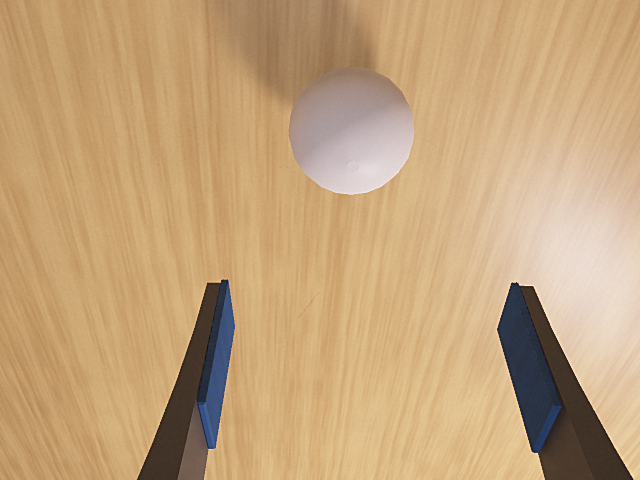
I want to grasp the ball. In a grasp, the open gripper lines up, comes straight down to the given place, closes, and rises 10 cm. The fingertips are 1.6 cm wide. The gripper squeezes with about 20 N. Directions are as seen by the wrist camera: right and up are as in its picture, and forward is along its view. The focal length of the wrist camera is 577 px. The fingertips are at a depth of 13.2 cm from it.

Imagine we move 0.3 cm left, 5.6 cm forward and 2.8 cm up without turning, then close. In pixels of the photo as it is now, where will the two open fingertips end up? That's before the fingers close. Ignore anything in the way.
(250, 198) and (440, 200)

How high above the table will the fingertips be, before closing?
1.9 cm

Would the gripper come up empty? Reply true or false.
true

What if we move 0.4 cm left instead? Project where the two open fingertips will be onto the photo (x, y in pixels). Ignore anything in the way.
(214, 304) and (485, 307)
